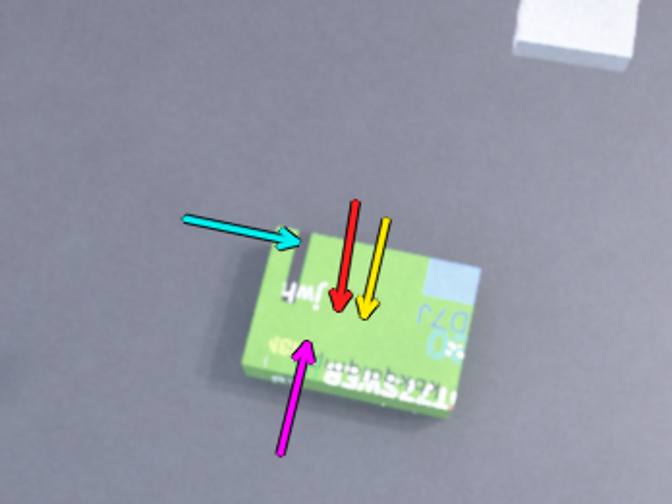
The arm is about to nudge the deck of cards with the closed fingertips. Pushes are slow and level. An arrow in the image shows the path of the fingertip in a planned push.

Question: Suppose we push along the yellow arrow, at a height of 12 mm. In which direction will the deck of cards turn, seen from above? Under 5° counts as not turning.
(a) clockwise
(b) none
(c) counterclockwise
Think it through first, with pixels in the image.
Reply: The push goes from [386, 220] to [364, 315].
In the image, it goes mostly down.
The center of mass is at [362, 322].
The push's line passes through the center of mass.
Pushing down, through the center of mass, slides it with almost no turn.
Answer: b
